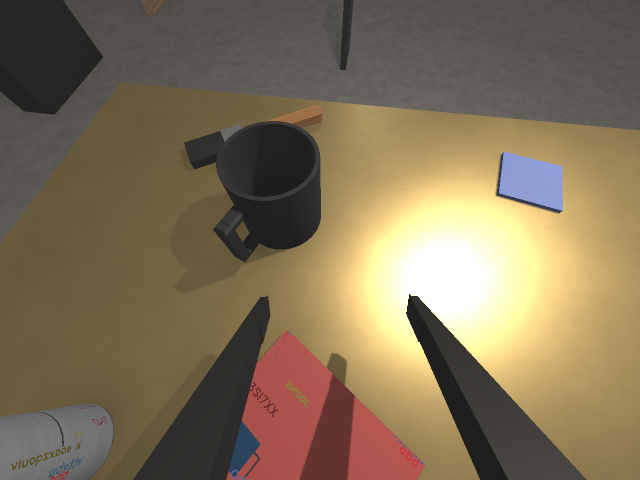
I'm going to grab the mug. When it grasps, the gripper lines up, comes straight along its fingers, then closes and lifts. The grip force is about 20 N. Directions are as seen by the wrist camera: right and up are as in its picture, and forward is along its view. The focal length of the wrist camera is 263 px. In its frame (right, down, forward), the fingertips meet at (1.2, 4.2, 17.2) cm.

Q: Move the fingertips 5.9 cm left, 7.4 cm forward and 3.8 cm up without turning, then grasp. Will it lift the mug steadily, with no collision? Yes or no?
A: Yes

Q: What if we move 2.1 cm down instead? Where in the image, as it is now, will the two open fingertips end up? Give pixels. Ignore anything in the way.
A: (269, 336) and (407, 335)

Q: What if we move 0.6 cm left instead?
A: (259, 305) and (397, 304)

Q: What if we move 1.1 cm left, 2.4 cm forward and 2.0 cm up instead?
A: (261, 270) and (382, 269)

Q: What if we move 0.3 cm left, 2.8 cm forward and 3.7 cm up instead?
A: (271, 247) and (390, 246)
